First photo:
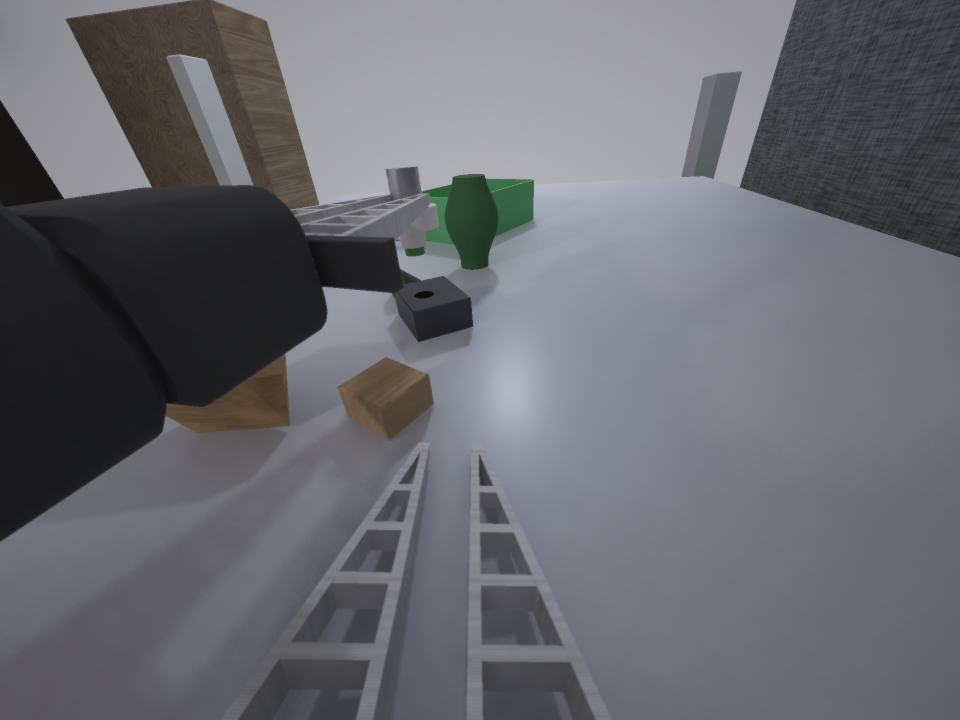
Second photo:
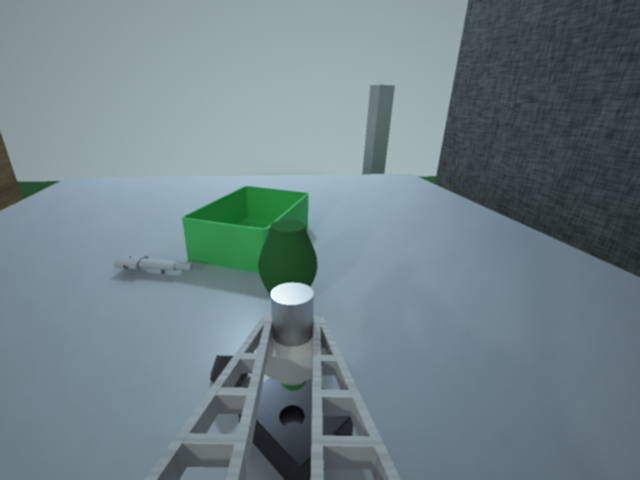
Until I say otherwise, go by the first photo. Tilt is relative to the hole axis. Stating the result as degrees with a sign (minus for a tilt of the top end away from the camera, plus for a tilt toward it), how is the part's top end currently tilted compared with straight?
-2.8°
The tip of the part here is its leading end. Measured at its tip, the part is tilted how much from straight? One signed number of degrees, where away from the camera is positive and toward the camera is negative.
-2.8°
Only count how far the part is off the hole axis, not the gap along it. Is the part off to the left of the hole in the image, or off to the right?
It's off to the left.
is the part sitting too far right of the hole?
no
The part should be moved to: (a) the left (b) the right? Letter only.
b
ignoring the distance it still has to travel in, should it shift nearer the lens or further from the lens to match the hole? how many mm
further from the lens, 4.1 mm
